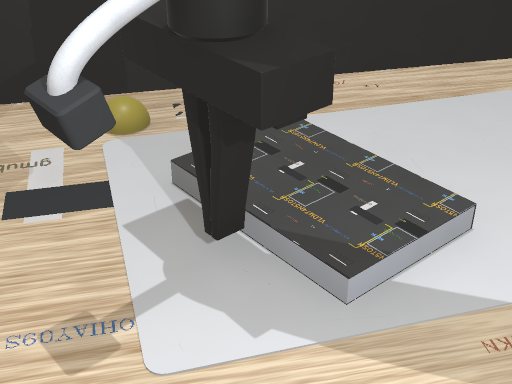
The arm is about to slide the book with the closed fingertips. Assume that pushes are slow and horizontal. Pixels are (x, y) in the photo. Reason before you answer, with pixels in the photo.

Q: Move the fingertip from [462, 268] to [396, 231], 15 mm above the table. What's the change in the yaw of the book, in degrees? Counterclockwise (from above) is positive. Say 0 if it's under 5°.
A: Center of mass: [314, 192]
Looking along the push, its line passes 1 mm right of the center of mass.
That leaves almost no lever to turn it.
Answer: 0
